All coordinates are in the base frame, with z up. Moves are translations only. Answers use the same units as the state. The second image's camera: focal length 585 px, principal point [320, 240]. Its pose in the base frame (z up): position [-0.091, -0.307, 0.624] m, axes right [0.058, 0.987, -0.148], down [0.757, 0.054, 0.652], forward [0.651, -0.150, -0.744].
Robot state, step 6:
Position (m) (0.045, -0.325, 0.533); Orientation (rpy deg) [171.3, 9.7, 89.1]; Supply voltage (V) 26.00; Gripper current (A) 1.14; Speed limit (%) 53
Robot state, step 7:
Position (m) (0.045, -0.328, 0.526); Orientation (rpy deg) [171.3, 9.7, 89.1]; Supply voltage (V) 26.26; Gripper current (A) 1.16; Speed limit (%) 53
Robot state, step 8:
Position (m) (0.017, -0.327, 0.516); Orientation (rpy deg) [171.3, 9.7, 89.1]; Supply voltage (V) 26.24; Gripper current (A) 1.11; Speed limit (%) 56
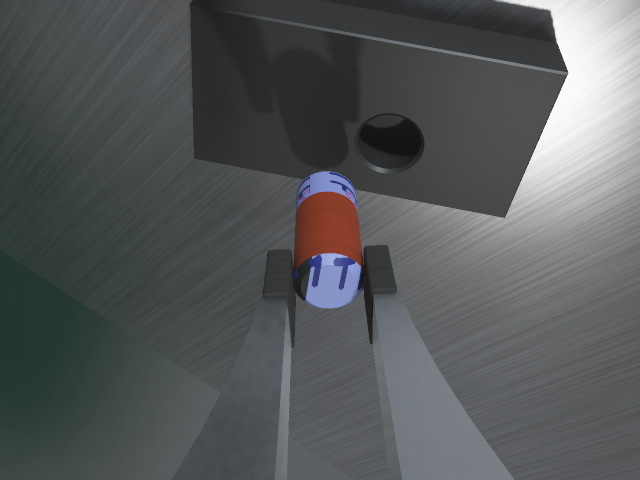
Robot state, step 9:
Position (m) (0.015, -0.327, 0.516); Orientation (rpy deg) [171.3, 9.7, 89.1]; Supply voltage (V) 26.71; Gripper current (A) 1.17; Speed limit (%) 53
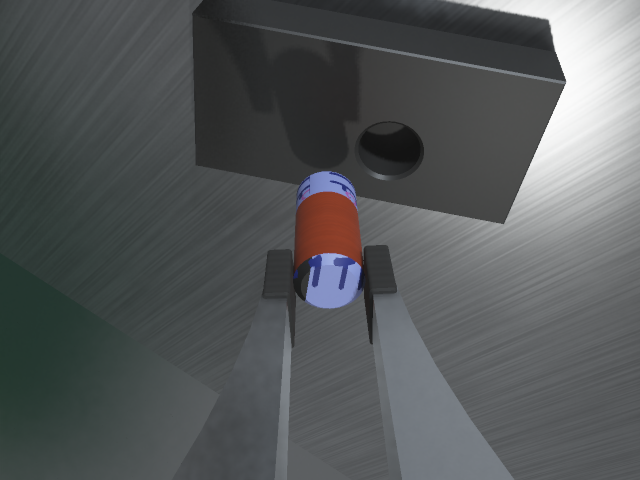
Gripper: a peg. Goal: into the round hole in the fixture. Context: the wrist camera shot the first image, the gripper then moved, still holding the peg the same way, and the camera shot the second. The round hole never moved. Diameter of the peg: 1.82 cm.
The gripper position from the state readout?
(0.015, -0.327, 0.516)
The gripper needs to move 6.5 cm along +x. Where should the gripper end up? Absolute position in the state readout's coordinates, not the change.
(0.080, -0.327, 0.516)
